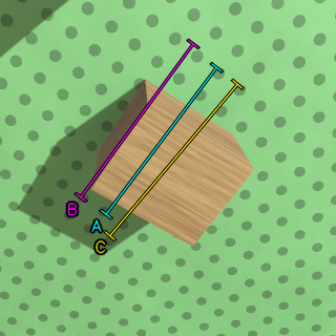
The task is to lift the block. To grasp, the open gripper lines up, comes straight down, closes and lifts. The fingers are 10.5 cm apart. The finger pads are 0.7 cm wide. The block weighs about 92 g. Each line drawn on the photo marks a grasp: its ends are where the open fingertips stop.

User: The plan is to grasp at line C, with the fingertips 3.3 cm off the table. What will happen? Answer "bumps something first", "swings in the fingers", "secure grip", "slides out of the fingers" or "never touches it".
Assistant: secure grip
